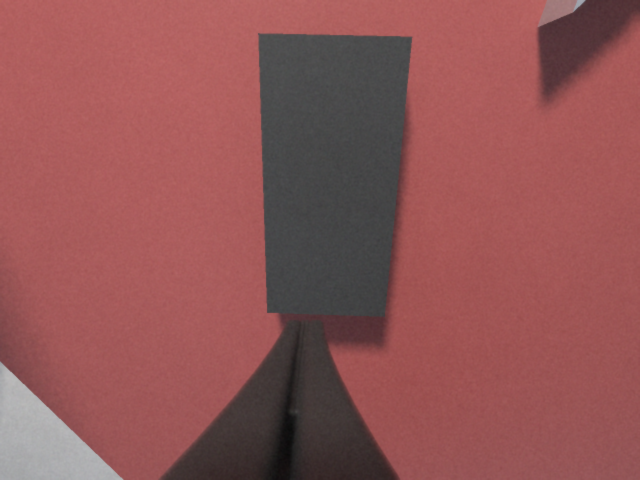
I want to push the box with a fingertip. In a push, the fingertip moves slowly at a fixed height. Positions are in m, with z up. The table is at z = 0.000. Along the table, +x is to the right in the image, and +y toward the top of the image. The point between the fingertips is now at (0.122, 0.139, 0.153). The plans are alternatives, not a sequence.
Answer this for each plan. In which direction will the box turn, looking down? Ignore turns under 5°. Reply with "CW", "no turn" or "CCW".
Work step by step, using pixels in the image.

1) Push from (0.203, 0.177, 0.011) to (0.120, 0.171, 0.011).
Center of mass: (329, 188)
Path: (451, 151) to (316, 162)
Looking along the push, its line passes 0.017 m right of the center of mass.
Pushing on the right turns it counterclockwise.
Answer: CCW

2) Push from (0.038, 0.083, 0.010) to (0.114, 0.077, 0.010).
Center of mass: (329, 188)
Path: (202, 286) to (309, 294)
Looking along the push, its line passes 0.079 m right of the center of mass.
Pushing on the right turns it counterclockwise.
Answer: CCW

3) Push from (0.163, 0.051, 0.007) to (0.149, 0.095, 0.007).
Center of mass: (329, 188)
Path: (375, 325) to (358, 271)
Looking along the push, its line passes 0.001 m right of the center of mass.
That leaves almost no lever to turn it.
Answer: no turn

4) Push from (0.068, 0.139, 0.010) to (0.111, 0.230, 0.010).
Center of mass: (329, 188)
Path: (237, 210) to (300, 55)
Looking along the push, its line passes 0.048 m left of the center of mass.
Pushing on the left turns it clockwise.
Answer: CW

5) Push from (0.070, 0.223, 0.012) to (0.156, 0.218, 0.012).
Center of mass: (329, 188)
Path: (228, 69) to (378, 80)
Looking along the push, its line passes 0.064 m left of the center of mass.
Pushing on the left turns it clockwise.
Answer: CW

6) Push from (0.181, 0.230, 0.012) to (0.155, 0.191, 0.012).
Center of mass: (329, 188)
Path: (424, 56) to (374, 129)
Looking along the push, its line passes 0.003 m left of the center of mass.
The fingertip meets that side 58° from head-on, so it slides along it, and the force ends up right of the center of mass.
That turns it counterclockwise.
Answer: CCW
